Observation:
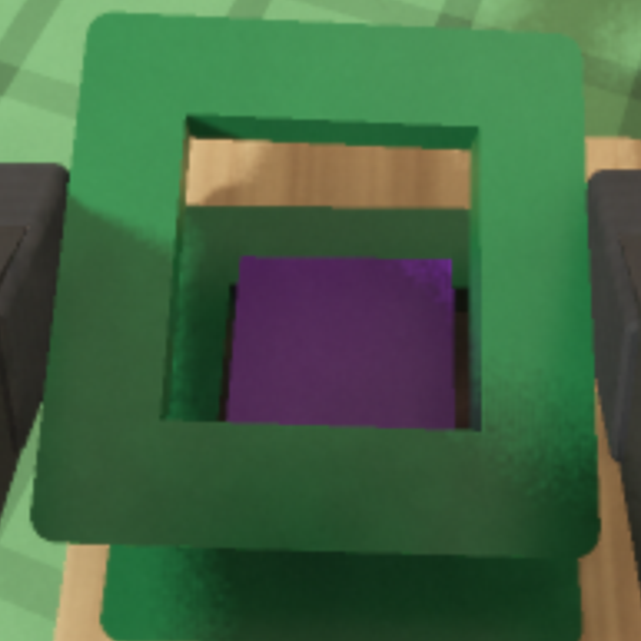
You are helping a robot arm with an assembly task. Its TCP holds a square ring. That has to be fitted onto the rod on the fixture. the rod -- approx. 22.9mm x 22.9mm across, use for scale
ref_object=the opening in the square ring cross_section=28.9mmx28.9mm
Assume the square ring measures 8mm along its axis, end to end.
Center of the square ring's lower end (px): (325, 282)
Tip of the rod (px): (342, 360)
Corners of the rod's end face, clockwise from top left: (240, 256), (452, 259), (455, 475), (222, 470)
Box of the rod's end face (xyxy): [222, 256, 455, 475]
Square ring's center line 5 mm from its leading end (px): (327, 272)
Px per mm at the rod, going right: 9.7
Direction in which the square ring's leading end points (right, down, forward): [-0.06, 0.36, 0.93]
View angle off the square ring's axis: 12°
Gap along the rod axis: 8 mm
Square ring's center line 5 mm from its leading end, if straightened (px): (323, 262)
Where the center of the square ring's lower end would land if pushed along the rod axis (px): (328, 314)
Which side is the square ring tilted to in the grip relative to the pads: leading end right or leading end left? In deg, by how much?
Left, 5°
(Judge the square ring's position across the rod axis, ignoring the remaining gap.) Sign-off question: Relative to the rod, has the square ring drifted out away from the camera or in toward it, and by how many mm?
Out away from the camera, 5 mm
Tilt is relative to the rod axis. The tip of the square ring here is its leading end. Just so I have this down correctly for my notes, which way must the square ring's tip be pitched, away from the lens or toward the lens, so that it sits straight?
Toward
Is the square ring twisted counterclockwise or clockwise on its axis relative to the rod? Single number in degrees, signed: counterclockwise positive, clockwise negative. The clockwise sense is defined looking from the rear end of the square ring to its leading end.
0
